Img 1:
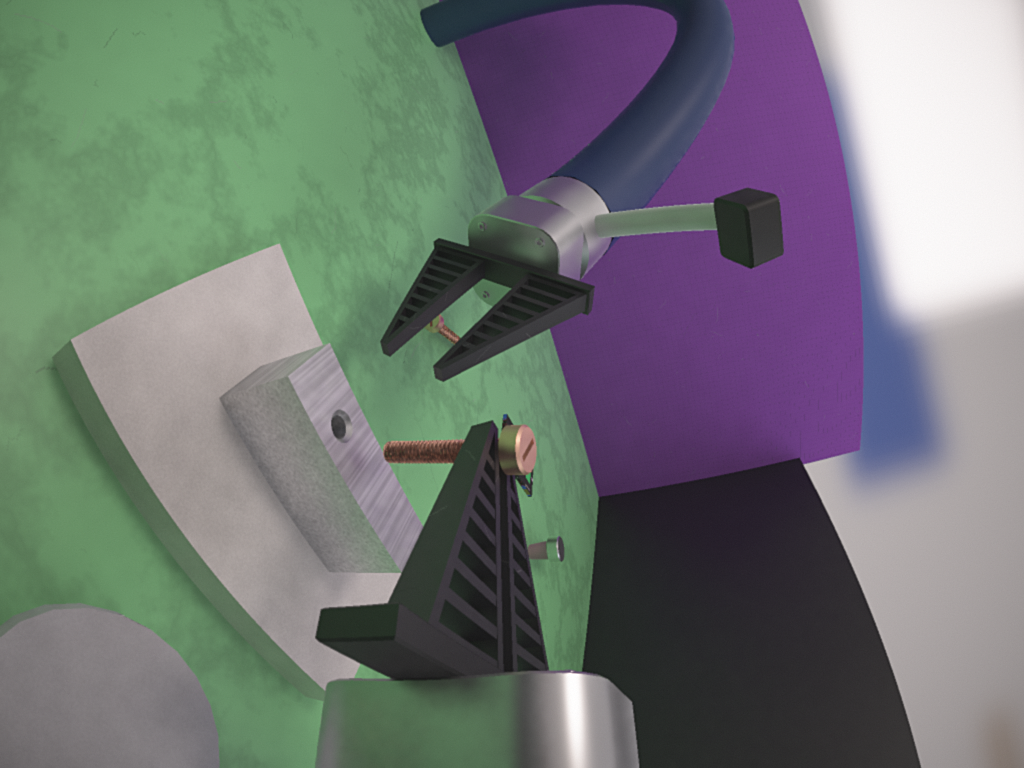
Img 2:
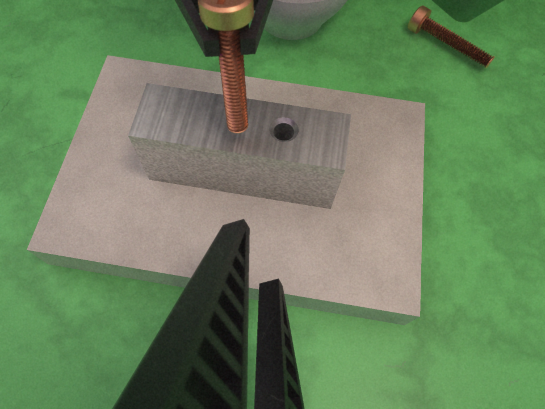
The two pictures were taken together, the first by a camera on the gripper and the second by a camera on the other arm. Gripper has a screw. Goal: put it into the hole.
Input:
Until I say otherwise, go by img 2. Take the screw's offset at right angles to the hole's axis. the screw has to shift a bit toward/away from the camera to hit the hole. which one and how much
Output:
away, 4.1 mm
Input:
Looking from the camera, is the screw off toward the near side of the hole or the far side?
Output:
Near side
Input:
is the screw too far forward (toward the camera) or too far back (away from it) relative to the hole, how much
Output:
too far forward, 4.1 mm
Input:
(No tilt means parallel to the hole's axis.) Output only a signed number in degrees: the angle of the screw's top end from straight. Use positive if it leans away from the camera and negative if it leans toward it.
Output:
8.6
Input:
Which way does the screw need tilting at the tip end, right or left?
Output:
Left
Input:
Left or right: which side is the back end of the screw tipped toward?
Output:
Left
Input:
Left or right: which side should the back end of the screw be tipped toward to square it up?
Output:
Right
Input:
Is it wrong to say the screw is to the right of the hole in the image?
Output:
Yes
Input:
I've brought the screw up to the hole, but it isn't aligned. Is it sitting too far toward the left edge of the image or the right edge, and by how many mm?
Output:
The left edge, 17.6 mm
